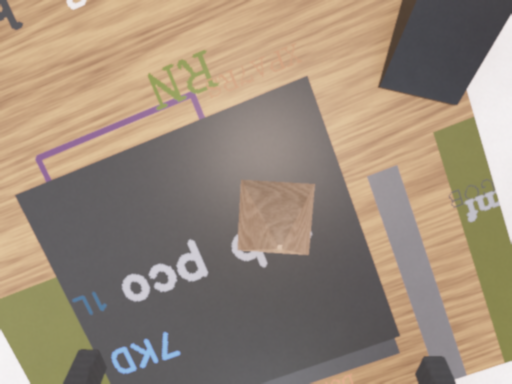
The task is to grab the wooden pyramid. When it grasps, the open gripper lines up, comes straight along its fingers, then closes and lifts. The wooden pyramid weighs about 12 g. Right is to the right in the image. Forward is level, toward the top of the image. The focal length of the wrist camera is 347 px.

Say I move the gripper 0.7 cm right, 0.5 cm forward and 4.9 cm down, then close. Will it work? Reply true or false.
false

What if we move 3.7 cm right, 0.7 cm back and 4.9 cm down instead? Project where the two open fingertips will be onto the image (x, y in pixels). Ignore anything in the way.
[226, 308] and [449, 312]

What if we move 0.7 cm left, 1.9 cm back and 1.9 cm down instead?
[111, 369] and [375, 375]
